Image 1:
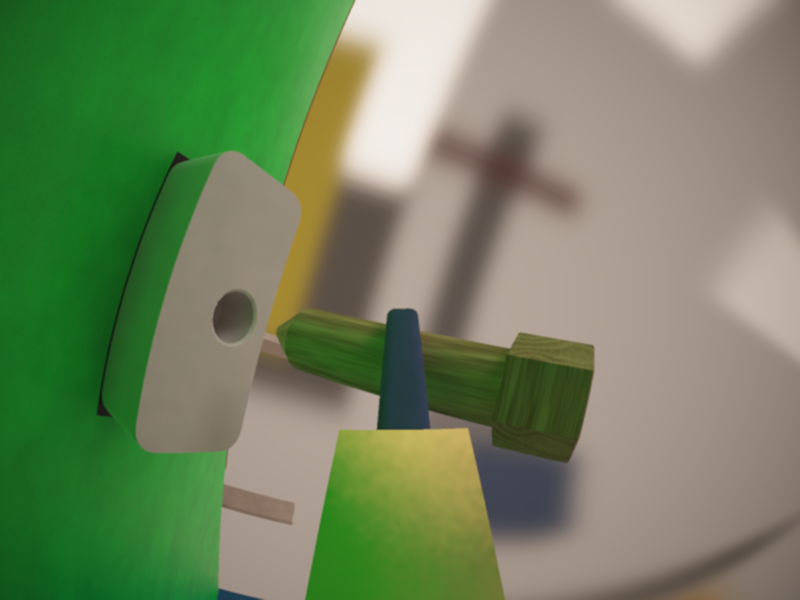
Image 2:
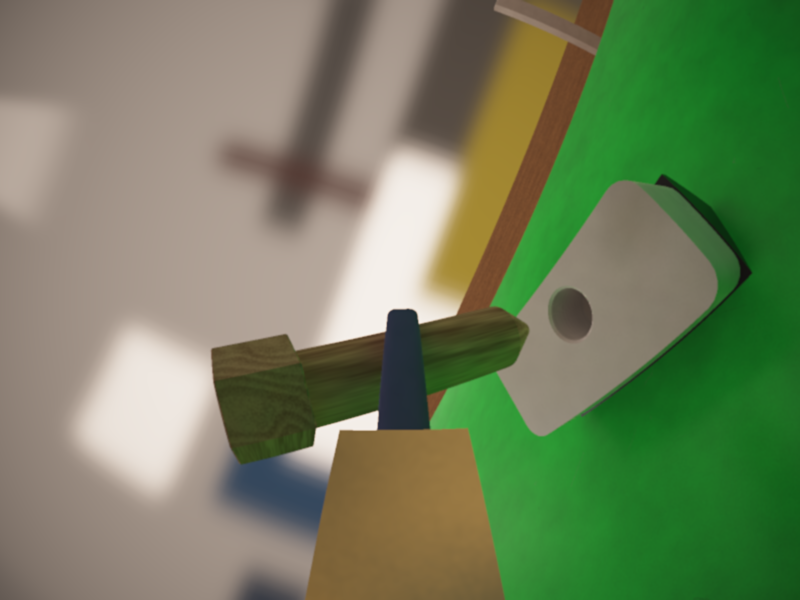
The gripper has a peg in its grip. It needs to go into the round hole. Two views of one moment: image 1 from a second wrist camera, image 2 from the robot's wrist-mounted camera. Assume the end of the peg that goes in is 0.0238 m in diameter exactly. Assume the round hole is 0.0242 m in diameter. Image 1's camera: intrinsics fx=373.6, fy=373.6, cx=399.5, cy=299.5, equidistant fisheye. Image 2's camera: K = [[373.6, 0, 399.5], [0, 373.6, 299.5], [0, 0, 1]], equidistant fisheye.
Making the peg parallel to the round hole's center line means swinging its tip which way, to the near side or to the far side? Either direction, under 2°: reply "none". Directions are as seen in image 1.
none
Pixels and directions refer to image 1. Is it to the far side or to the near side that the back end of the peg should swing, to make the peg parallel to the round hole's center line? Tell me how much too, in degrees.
0°
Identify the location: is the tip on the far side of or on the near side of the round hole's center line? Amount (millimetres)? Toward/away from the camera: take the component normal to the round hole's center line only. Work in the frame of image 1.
0.0 mm
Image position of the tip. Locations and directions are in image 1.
(280, 331)
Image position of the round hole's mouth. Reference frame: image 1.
(235, 318)
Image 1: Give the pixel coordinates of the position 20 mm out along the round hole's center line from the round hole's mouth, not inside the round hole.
(264, 326)
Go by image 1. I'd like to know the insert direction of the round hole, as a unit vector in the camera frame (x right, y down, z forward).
[-0.88, -0.15, 0.44]
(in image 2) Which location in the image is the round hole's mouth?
(569, 314)
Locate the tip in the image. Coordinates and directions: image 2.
(524, 329)
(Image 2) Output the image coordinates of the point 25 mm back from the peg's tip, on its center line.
(476, 343)
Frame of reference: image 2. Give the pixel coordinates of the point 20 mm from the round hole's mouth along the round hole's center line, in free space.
(540, 324)
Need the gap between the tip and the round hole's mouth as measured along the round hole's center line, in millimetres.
29.7
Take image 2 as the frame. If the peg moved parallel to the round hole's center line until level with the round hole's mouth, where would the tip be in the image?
(569, 314)
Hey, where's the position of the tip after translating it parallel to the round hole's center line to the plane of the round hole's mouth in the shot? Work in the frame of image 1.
(235, 318)
